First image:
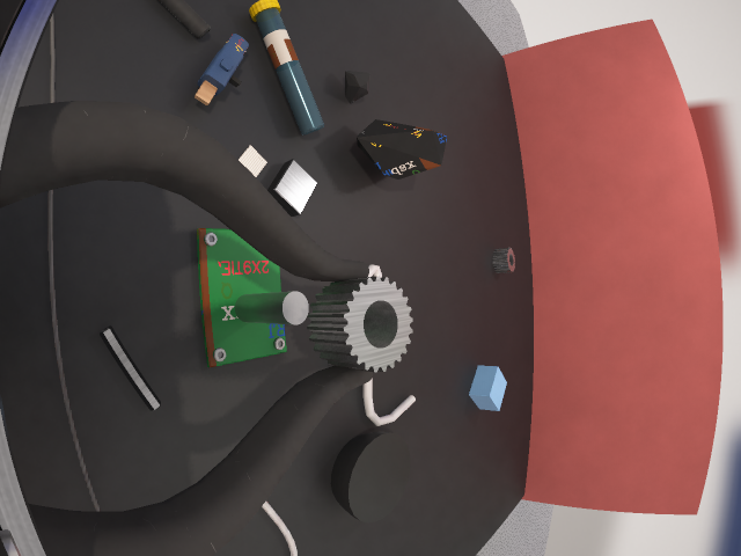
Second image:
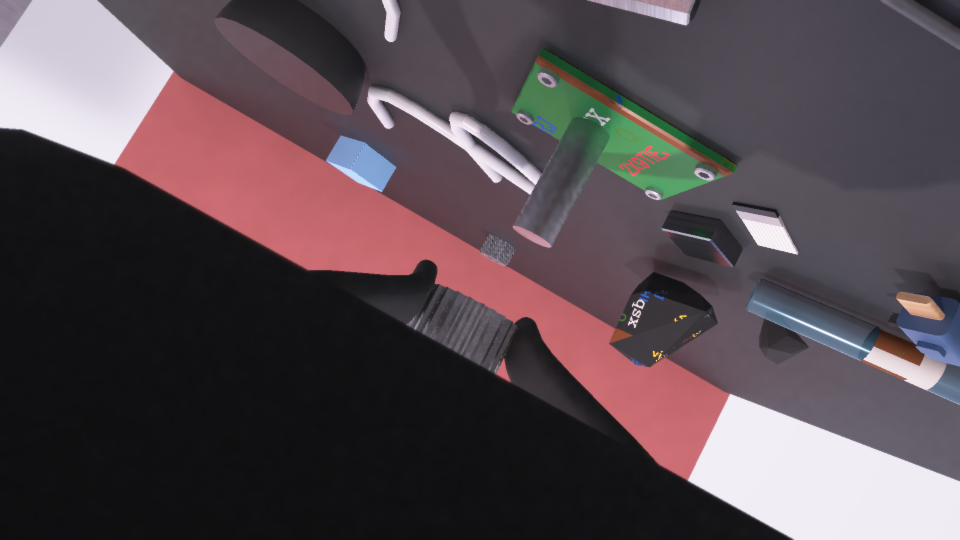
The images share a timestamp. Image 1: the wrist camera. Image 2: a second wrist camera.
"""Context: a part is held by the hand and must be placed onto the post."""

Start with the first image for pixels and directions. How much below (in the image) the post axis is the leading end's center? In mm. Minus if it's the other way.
5.9

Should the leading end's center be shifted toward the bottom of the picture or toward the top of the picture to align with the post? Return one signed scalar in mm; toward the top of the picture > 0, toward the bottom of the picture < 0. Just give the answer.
5.9

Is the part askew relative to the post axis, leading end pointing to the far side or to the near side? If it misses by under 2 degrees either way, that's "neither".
Far side

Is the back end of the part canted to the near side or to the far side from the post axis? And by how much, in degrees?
Near side, 7 degrees

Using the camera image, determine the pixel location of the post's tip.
(295, 308)

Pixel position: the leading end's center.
(343, 323)

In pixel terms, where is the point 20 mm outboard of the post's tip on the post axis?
(328, 307)

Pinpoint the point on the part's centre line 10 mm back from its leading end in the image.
(361, 324)

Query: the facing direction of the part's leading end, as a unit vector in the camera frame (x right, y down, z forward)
[-0.69, 0.08, 0.72]

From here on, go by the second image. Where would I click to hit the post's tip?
(531, 236)

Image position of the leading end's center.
(473, 306)

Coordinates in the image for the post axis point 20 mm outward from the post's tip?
(502, 291)

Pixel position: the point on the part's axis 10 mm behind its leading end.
(459, 335)

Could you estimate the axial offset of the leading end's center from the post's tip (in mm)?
28.3 mm

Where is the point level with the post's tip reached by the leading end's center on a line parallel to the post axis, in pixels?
(517, 227)

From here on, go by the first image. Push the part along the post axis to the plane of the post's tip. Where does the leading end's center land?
(294, 322)

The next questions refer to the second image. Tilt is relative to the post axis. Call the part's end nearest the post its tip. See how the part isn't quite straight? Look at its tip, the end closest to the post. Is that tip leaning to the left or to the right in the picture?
Left

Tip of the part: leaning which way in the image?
Left
